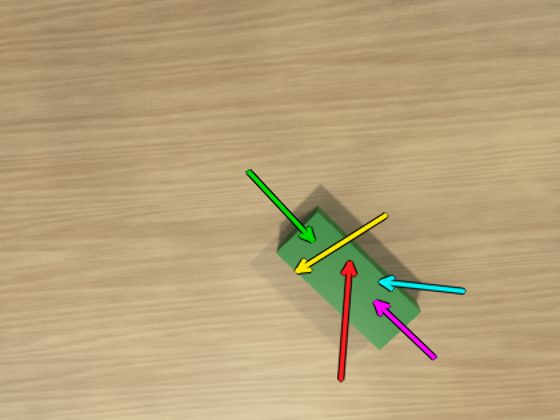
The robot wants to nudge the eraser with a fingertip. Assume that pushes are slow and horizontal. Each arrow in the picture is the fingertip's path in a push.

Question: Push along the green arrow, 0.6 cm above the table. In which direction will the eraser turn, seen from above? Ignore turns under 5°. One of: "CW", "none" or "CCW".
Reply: none
